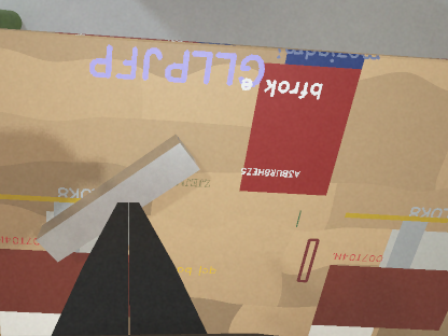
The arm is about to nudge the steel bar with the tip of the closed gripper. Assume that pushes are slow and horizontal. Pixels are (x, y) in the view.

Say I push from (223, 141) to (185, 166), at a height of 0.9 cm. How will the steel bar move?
It slides along with almost no turn.
